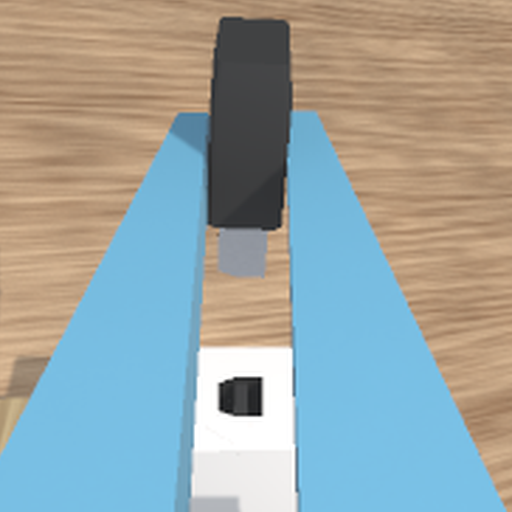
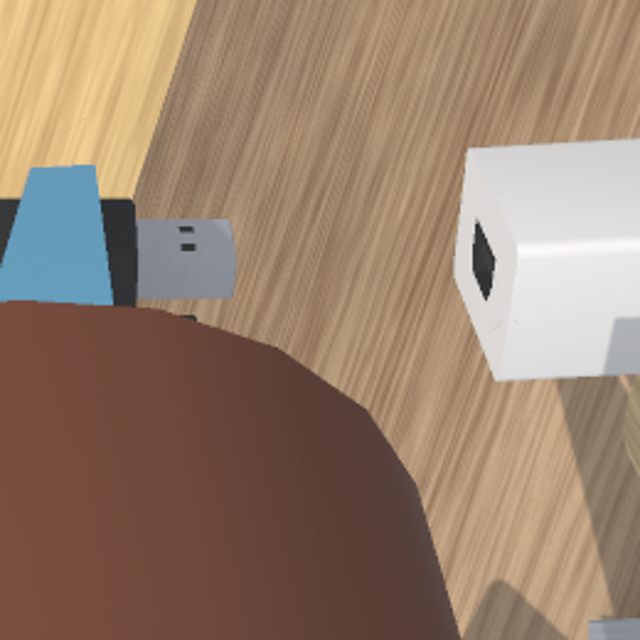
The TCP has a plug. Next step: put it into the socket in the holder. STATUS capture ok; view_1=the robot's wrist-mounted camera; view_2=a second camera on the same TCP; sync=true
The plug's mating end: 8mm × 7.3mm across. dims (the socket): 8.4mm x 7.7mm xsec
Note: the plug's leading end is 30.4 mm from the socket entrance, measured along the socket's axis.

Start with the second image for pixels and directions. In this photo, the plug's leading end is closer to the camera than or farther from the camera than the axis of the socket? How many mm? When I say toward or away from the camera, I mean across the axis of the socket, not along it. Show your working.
The second image: tip at (232, 262), socket at (482, 262)
The first image: tip at (241, 259), socket at (240, 396)
Let g be the gap along the axis, d the offset away from the second image's camera, and s the offset downward in the second image
s ≈ -1.8 mm
In the second image it looks 29.5 mm out along the axis: 0.96 g + 0.26 d = 29.5
In the first image it looks 1.1 mm across the axis (right is positive): -0.59 d - 0.81 s = 1.1
Solving: g = 30.6 mm, d = 0.6 mm
So: Farther, 0.6 mm
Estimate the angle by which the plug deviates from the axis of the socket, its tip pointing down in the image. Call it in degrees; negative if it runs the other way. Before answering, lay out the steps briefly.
Tip at (232, 262)
10 mm back along its center line: (151, 262)
If it were straight, that would be at (151, 266)
The difference has a component of 4.5 px up in the image
At about 8.11 px/mm, that's 4.5 / 8.11 = 0.6 mm
Its back end leans asin(0.6 / 10) = 3° that way, so its tip points down in the image
So: 3
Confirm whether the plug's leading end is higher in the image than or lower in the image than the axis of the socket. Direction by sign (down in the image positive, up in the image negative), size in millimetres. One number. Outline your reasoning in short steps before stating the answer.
Tip at (232, 262), socket at (482, 262)
Gap along the axis ≈ 30.4 mm
Pushed straight in, it lands at (479, 248)
Its miss has a component of 14.7 px up in the image
Scale that way ≈ 8.2 px/mm
Offset = 14.7 / 8.2 = 1.8 mm
So: -1.8
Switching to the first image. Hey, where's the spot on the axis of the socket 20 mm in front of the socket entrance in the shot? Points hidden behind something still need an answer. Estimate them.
(236, 314)
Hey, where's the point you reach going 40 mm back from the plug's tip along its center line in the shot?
(253, 44)
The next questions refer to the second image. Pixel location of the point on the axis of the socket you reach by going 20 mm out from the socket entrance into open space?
(318, 271)
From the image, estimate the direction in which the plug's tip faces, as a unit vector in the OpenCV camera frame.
[1.00, 0.00, 0.01]
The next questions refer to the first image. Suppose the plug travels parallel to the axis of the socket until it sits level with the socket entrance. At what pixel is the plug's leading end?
(246, 388)
